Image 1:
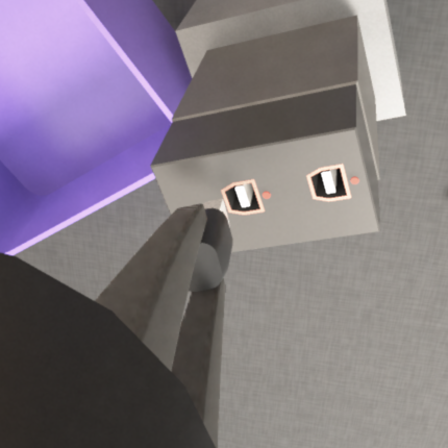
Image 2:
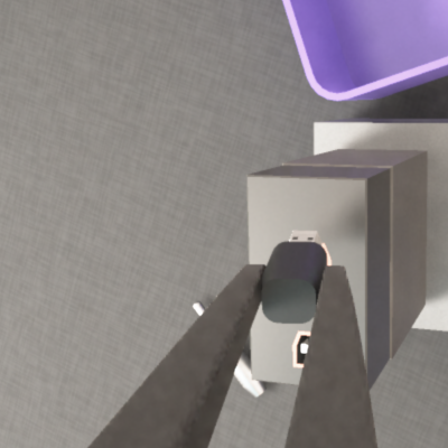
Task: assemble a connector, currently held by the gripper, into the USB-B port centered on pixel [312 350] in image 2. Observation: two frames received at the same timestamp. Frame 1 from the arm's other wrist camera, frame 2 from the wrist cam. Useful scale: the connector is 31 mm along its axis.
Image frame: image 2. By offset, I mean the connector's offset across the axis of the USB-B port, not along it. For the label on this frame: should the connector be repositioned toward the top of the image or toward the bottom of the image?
Bottom

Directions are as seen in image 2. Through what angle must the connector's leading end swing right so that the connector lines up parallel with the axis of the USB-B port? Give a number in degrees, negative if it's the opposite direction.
13

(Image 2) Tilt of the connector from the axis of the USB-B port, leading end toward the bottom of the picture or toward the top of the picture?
Up

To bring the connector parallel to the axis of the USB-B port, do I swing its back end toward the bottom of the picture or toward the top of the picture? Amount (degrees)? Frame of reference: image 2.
9 deg up
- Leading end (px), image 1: (213, 215)
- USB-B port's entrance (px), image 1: (328, 184)
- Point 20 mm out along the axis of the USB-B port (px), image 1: (325, 231)
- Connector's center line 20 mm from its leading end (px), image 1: (203, 246)
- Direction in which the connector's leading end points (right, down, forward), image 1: [0.07, -0.28, 0.96]
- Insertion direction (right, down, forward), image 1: [0.15, -0.52, 0.84]
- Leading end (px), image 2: (305, 244)
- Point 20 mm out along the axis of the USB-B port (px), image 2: (283, 380)
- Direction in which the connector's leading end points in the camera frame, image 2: [0.07, -0.28, 0.96]
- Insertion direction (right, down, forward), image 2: [0.30, -0.13, 0.95]
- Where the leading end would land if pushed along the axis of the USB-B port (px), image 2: (316, 237)
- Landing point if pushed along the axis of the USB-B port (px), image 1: (218, 197)

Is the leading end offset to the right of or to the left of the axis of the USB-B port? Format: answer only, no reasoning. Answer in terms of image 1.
Left
